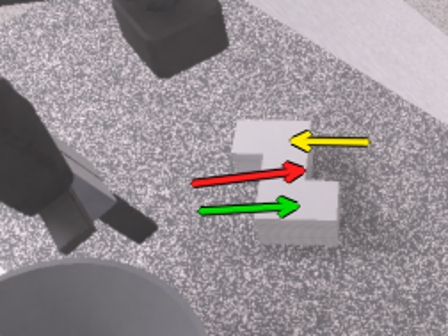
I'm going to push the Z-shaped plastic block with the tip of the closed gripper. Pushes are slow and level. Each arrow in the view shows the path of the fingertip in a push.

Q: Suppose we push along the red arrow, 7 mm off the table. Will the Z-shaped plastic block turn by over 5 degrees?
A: Yes
